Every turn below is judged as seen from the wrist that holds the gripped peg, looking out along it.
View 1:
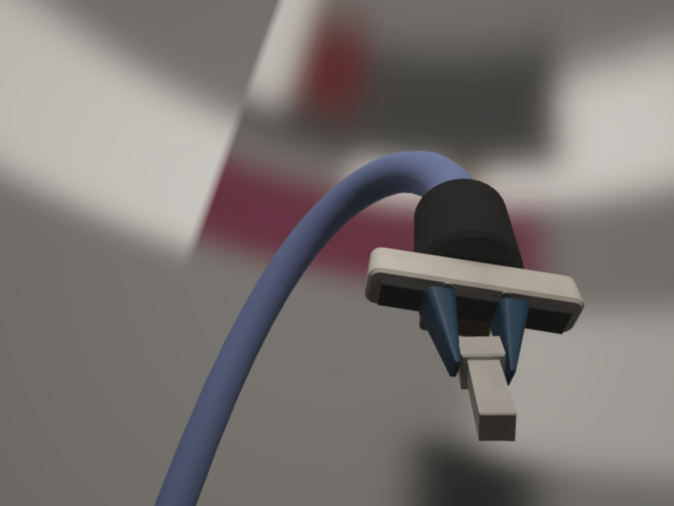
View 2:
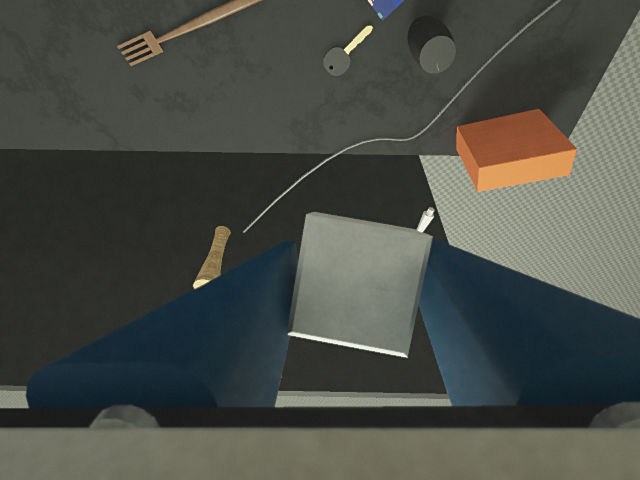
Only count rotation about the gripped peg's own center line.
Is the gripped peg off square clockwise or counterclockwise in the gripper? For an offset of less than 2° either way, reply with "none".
clockwise
